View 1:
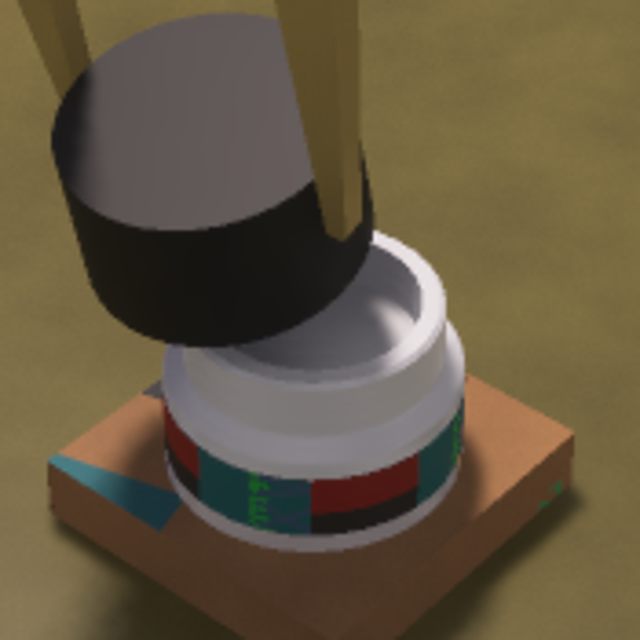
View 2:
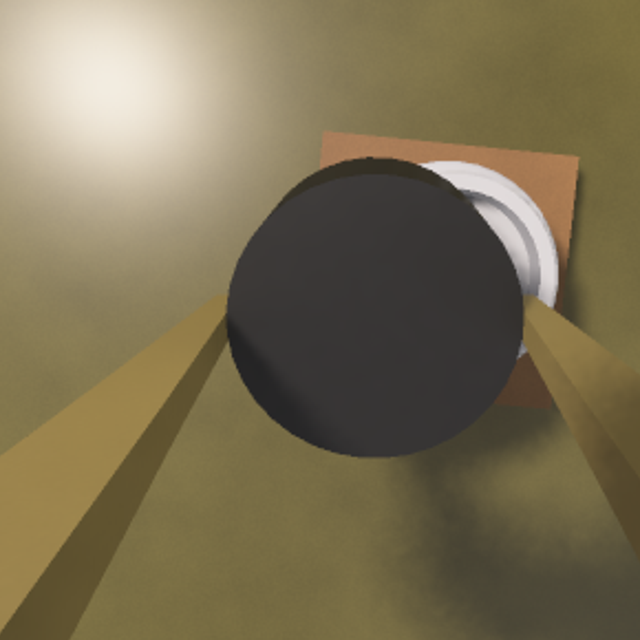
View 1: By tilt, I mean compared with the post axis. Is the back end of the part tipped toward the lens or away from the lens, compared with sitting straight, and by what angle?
Toward the lens, 10°
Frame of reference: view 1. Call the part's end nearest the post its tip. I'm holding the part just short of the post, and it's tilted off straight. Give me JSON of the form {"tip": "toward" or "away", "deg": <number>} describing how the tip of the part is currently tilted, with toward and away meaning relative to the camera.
{"tip": "away", "deg": 10}
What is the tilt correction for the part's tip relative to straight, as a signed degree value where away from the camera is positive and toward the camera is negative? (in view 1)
-10°
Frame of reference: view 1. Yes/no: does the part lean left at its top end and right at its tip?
yes
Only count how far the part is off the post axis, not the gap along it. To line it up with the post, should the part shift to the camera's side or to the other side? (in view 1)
the camera's side
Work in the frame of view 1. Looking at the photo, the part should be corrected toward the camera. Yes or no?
Yes
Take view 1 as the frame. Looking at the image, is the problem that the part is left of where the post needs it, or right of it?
It's left of it.
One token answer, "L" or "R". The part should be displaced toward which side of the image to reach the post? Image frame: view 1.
R
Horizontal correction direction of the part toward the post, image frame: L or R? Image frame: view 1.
R
